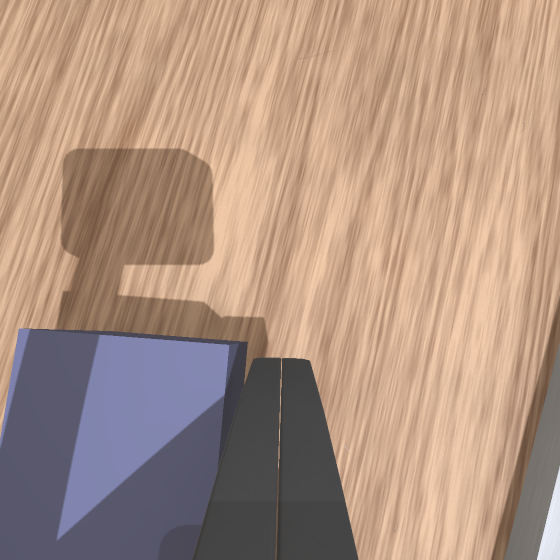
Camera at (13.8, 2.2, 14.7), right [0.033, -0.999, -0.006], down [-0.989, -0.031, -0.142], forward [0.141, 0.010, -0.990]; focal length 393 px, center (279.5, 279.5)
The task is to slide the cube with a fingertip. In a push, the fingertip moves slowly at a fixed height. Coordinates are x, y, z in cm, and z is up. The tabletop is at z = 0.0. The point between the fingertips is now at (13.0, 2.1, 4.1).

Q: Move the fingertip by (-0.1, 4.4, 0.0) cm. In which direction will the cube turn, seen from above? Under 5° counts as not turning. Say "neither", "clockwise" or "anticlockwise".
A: anticlockwise

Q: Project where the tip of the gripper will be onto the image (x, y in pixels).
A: (114, 365)

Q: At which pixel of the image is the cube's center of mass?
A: (146, 423)
